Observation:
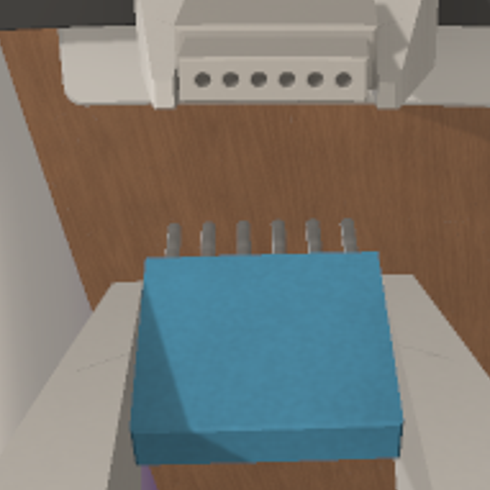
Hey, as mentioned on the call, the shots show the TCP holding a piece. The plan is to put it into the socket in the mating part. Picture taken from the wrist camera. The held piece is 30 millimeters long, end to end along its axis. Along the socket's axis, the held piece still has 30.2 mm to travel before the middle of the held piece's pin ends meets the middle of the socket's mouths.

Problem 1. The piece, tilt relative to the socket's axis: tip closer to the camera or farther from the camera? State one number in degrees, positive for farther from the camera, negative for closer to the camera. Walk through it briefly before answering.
If it were straight, the piece would be seen about 28° from end-on
It's seen about 37° from end-on
Its tail end leans 37 - 28 = 9° farther from the camera, so its tip points closer to the camera
Answer: -9

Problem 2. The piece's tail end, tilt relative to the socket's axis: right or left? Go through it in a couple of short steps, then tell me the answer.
Tip at [260, 225]
20 mm back along its center line: [264, 362]
If it were straight, that would be at [249, 335]
The difference has a component of 18.1 px right
At about 11.56 px/mm, that's 18.1 / 11.56 = 1.6 mm
Its tail end leans asin(1.6 / 20) = 5° that way, so its tip points left
Answer: right

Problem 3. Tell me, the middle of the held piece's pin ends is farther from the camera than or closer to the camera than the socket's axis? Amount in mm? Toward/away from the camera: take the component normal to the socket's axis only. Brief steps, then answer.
Tip at [260, 225], socket at [273, 80]
Gap along the axis ≈ 30.2 mm
Pushed straight in, it lands at [272, 112]
Its miss has a component of 32.0 px farther from the camera
Scale that way ≈ 7.38 px/mm
Offset = 32.0 / 7.38 = 4.3 mm
Answer: farther, 4.3 mm
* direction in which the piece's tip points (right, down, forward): [-0.03, -0.70, 0.71]
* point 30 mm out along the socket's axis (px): [261, 186]
